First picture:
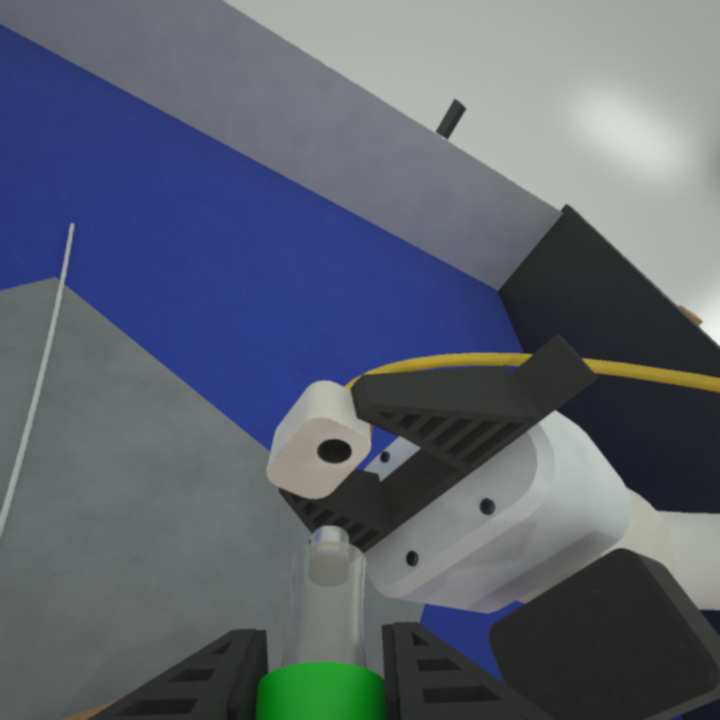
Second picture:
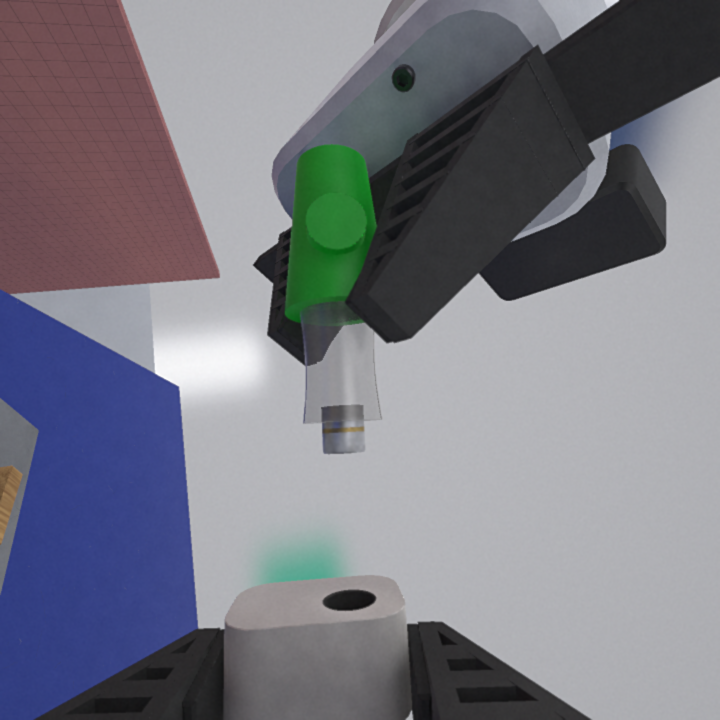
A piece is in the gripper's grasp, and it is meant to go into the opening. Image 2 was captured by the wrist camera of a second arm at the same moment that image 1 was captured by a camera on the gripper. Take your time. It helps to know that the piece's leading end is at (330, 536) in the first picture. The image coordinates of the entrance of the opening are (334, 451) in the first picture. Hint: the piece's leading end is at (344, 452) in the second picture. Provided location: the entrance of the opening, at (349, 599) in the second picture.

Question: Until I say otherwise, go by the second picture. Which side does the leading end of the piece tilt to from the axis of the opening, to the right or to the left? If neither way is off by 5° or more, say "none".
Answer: none
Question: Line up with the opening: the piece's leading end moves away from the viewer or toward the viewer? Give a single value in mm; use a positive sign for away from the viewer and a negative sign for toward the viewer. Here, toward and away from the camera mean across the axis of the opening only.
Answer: -0.2
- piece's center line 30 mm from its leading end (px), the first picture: (322, 702)
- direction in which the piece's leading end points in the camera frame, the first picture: [-0.02, -0.54, 0.84]
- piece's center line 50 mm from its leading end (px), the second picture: (333, 216)
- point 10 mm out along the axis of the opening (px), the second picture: (346, 541)
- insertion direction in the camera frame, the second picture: [0.05, 0.98, -0.19]
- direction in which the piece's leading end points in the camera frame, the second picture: [0.05, 0.98, -0.19]
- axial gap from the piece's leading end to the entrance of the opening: 26.1 mm
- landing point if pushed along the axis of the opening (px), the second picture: (350, 599)
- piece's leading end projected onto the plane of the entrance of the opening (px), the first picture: (334, 450)
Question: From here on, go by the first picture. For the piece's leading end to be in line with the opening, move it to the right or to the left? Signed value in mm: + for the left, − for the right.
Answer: 0.0
